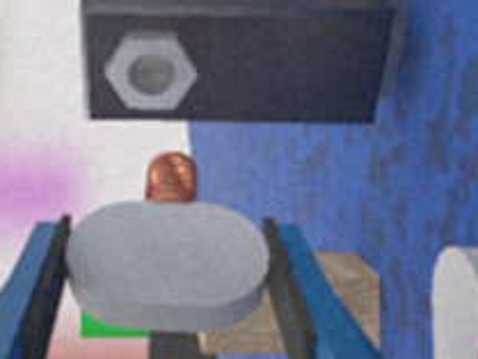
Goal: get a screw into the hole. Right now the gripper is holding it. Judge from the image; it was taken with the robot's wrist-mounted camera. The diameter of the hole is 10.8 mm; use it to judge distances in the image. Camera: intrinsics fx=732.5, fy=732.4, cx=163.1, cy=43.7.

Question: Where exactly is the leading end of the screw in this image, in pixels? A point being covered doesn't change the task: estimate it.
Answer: (172, 169)
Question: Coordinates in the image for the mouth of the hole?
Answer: (151, 75)
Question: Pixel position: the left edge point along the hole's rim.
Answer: (127, 74)
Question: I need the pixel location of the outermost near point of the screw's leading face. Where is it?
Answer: (173, 149)
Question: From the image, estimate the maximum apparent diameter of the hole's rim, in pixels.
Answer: 49 px
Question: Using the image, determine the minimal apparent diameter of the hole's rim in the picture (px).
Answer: 42 px
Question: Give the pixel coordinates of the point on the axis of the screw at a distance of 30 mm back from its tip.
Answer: (165, 291)
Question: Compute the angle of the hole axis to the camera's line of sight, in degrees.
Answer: 31 degrees
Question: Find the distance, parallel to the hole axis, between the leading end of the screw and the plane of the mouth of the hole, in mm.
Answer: 26.6 mm
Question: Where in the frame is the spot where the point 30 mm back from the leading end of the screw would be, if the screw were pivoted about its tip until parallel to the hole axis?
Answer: (174, 290)
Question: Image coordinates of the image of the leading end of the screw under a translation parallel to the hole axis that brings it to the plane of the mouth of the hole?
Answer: (171, 95)
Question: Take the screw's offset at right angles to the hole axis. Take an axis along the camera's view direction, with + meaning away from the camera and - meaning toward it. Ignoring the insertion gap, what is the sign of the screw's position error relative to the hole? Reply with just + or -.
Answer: +
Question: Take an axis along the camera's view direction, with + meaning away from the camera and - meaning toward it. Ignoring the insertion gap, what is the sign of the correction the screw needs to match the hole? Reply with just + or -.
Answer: -
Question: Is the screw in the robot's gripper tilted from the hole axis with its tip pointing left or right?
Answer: right
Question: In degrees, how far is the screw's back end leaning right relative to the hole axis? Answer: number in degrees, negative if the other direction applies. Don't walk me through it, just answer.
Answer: -3
